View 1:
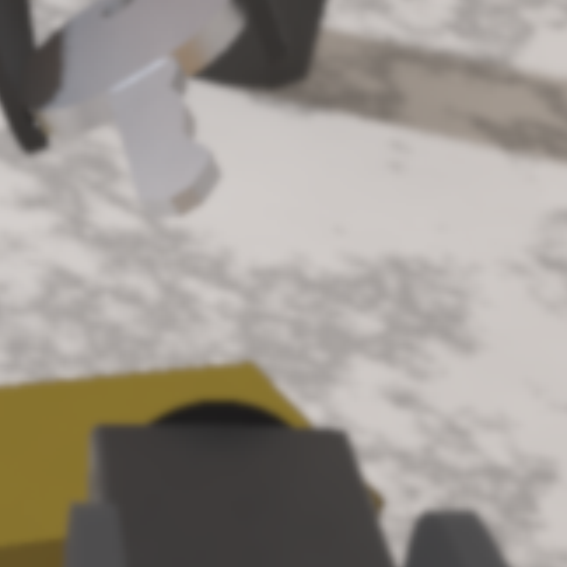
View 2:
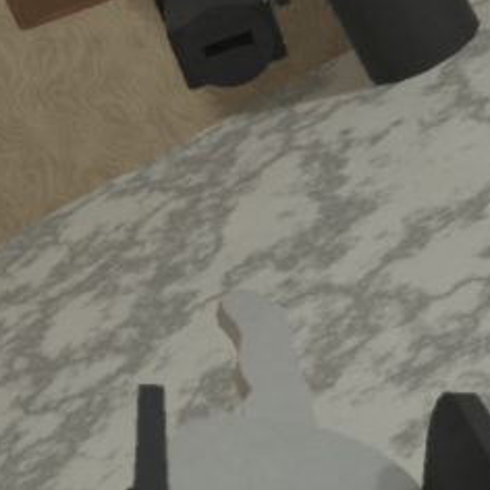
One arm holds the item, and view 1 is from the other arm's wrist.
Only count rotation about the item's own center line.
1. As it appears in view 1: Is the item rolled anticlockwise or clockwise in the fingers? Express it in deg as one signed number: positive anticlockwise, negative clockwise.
10

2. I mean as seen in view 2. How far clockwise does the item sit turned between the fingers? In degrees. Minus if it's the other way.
10

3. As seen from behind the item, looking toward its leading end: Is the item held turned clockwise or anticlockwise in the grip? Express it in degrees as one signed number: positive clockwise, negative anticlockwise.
10
